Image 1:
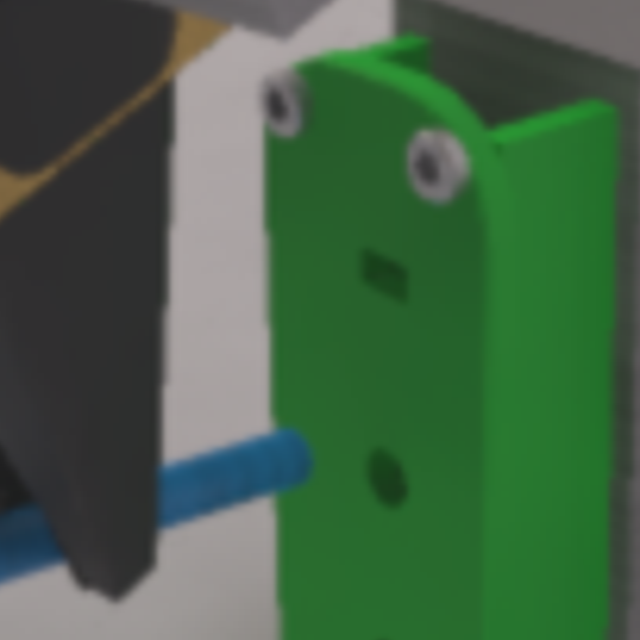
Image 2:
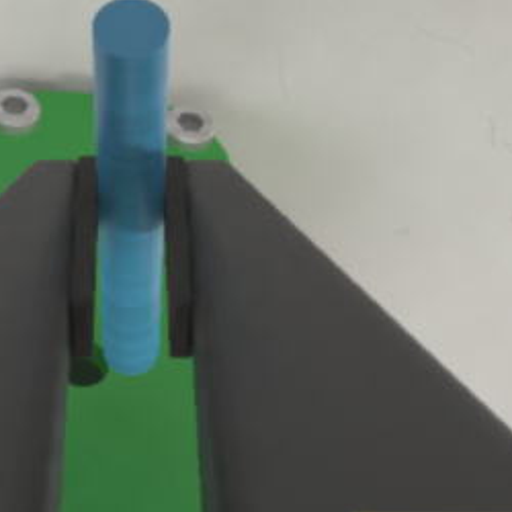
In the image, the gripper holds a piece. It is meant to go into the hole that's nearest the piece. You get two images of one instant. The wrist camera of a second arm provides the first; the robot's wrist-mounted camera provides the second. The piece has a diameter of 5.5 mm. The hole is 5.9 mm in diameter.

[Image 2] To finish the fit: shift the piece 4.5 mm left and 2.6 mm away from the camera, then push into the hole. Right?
No. Tilt the piece's tail end 7 deg right and 10 deg away from the camera, pivoting on its tip. Then make that move, and slide it straight in.
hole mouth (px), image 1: (386, 478)
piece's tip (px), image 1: (290, 456)
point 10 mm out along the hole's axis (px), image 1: (299, 512)
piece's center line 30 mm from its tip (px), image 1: (37, 537)
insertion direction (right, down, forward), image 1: [0.80, -0.23, 0.56]
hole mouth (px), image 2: (81, 362)
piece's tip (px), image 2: (131, 348)
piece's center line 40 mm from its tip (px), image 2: (131, 109)
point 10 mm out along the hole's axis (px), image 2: (94, 304)
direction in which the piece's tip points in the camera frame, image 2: [0.00, 0.61, 0.79]
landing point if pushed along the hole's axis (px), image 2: (119, 394)
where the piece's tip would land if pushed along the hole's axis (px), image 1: (359, 430)

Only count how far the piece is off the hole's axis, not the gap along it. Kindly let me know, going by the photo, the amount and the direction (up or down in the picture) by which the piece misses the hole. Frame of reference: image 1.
Up, 5.0 mm
